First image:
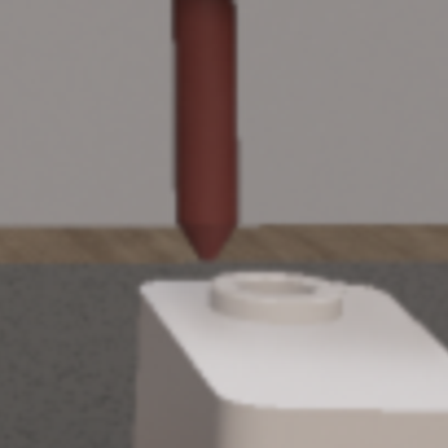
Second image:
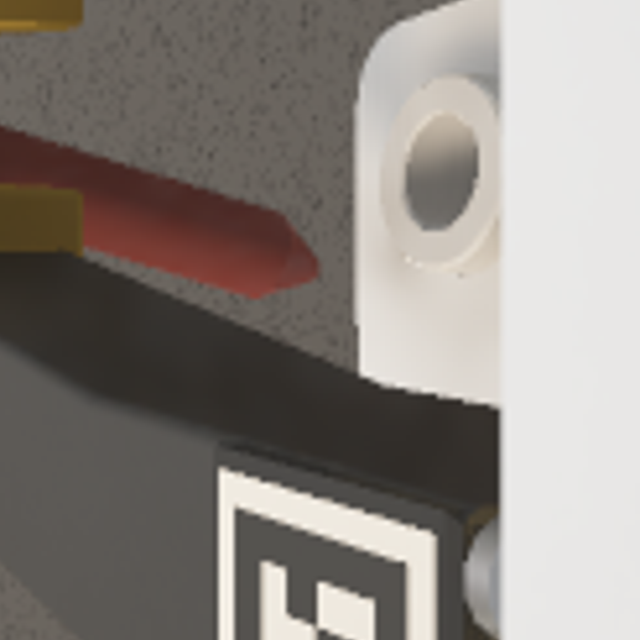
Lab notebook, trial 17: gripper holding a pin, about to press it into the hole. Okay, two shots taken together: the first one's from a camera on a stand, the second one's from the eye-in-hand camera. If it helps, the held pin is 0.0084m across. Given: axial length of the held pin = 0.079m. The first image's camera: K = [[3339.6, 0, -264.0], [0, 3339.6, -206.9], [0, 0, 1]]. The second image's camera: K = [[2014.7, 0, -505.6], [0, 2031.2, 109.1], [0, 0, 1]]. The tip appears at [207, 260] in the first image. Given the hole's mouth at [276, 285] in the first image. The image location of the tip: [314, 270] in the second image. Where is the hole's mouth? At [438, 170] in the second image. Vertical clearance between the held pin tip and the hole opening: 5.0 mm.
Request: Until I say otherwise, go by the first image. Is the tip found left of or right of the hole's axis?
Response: Left

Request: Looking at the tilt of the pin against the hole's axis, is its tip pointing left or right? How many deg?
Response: 3 degrees right

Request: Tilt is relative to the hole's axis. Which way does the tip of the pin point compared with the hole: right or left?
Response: Right

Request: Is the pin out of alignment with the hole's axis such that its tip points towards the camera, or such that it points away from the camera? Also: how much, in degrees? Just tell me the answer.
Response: 9 degrees towards

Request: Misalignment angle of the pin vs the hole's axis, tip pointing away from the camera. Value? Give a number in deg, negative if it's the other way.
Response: -9

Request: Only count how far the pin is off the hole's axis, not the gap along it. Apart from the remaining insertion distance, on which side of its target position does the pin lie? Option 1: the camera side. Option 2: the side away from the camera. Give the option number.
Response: 1

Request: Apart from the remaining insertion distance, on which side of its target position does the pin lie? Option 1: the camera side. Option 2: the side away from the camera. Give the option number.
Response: 1
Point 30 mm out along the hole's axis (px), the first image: [286, 62]
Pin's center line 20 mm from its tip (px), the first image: [205, 106]
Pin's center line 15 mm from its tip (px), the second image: [166, 224]
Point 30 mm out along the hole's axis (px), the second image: [126, 126]
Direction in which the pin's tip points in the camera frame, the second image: [0.95, 0.29, 0.11]
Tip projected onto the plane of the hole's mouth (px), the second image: [362, 276]
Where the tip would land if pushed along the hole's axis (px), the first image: [206, 298]
